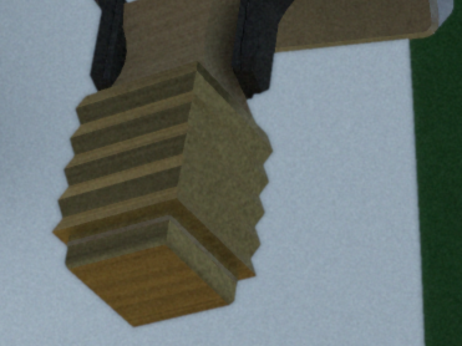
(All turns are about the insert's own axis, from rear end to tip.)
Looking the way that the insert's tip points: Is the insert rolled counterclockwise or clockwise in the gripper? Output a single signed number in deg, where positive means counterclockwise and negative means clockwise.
-16

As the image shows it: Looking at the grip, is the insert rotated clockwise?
No
